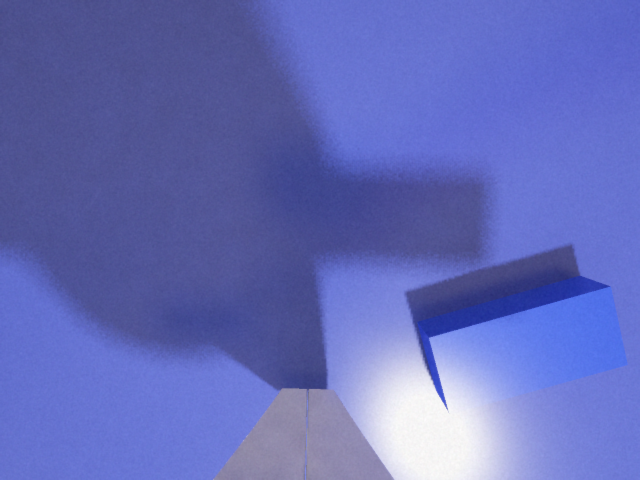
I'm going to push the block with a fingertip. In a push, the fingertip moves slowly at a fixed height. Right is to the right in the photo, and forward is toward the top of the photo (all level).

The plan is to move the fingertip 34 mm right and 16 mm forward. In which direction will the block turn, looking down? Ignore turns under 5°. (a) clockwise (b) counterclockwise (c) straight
a

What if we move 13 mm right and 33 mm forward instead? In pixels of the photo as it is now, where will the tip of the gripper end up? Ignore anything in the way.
(357, 273)
